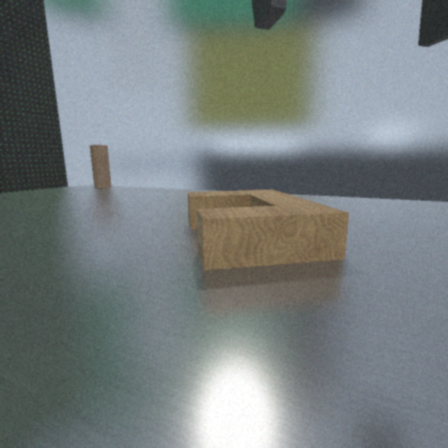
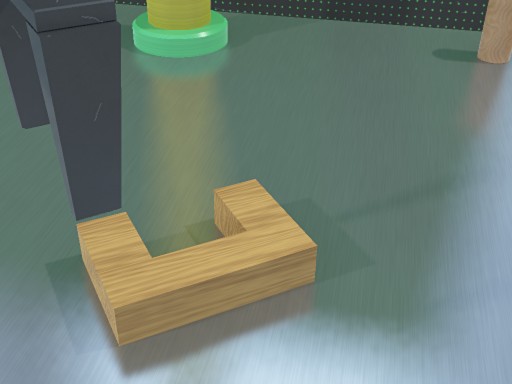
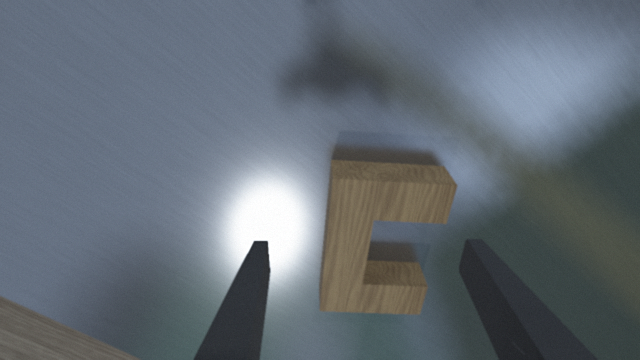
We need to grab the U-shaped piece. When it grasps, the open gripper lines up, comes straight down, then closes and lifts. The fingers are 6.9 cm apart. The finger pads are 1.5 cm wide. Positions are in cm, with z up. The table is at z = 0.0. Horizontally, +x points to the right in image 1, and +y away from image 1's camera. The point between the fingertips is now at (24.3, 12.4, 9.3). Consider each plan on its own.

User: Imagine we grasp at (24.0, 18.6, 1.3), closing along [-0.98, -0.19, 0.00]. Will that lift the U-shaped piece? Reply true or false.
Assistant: true

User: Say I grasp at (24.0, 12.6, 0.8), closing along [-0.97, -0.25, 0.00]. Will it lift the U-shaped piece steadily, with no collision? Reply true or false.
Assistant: false

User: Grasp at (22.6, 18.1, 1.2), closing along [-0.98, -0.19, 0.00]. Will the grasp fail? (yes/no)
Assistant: no

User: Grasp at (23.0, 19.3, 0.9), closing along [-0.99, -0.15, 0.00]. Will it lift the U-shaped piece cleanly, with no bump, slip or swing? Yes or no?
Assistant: Yes

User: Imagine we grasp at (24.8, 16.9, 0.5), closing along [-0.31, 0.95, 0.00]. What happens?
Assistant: A finger hits the U-shaped piece on the way in.

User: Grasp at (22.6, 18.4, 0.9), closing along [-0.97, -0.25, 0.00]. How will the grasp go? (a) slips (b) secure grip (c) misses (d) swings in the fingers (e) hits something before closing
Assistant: b

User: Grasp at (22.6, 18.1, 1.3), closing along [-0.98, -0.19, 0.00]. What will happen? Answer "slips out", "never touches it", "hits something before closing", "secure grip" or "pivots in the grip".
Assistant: secure grip

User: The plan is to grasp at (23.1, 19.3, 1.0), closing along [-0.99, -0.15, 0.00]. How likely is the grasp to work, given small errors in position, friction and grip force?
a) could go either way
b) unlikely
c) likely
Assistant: c
